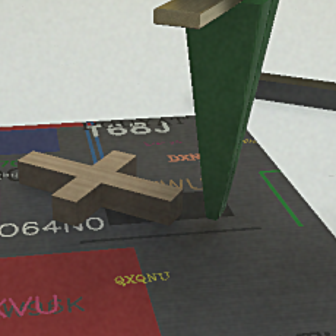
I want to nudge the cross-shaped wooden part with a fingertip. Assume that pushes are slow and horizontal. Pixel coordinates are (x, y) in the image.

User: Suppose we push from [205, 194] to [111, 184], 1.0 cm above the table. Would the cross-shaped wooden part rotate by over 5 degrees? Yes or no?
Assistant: Yes
